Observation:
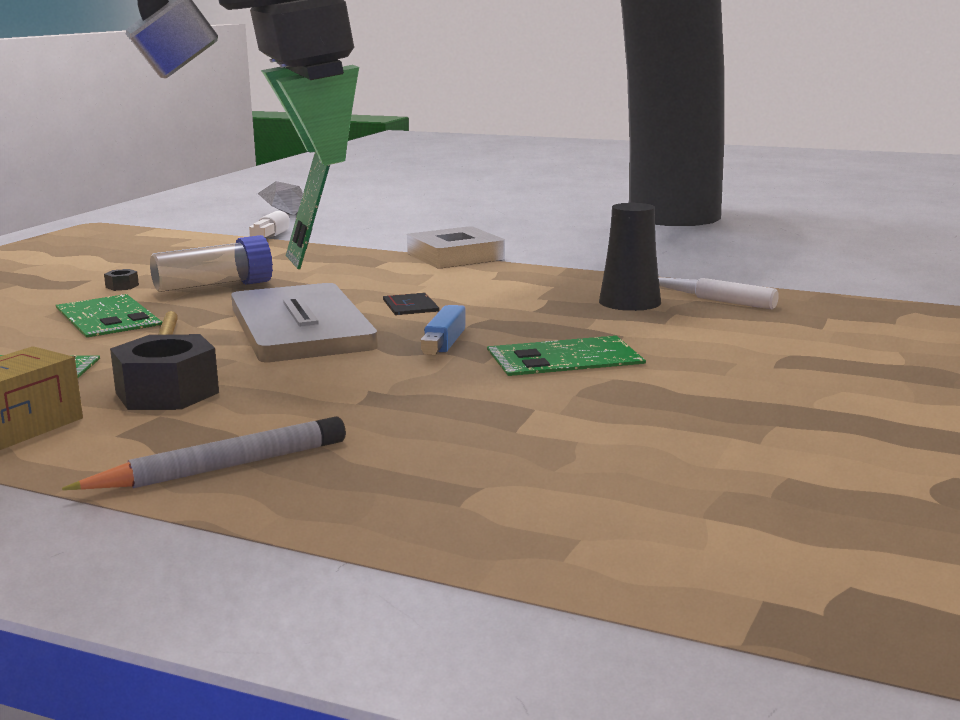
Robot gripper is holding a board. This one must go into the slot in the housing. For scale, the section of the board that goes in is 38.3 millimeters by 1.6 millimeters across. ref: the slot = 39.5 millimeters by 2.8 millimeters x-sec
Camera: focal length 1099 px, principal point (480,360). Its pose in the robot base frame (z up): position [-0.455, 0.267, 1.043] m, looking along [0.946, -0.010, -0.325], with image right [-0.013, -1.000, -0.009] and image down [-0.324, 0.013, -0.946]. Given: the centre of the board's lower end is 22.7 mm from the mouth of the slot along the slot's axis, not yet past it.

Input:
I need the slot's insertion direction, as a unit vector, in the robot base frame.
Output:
[0.00, 0.00, -1.00]
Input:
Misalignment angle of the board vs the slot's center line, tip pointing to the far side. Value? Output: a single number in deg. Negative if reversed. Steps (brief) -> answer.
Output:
If it were straight, the board would be seen about 76° from end-on
It's seen about 83° from end-on
Its tail end leans 83 - 76 = 7° to the far side, so its tip points to the near side
So: -7
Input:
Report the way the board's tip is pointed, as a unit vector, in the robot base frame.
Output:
[-0.15, 0.31, -0.94]
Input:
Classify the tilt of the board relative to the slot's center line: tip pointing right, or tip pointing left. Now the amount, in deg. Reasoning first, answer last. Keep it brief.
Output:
Tip at (292,262)
50 mm back along its center line: (320,165)
If it were straight, that would be at (286,162)
The difference has a component of 34.0 px right
At about 2.07 px/mm, that's 34.0 / 2.07 = 16.4 mm
Its tail end leans asin(16.4 / 50) = 19° that way, so its tip points left
So: 19° left
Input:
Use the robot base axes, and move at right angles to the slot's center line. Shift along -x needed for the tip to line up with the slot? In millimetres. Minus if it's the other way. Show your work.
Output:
Move right ≈ 2.1 mm, along [0.16, -0.99, 0.00]
Move to the far side ≈ -5.6 mm, along [0.99, 0.16, 0.00]
x: 2.1 × 0.16 + -5.6 × 0.99 = -5.2 mm
So: 5.2
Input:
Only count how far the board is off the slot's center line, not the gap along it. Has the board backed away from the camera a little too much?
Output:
Yes
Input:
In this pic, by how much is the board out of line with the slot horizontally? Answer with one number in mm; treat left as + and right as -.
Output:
+2.1 mm
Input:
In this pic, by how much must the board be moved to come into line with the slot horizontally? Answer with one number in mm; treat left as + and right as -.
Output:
-2.1 mm
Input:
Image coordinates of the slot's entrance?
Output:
(299,309)
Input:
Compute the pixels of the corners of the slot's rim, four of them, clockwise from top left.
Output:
(290,299), (295,298), (310,319), (304,319)
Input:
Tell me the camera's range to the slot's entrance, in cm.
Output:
56.1 cm
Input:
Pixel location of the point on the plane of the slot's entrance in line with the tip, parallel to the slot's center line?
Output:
(295,306)
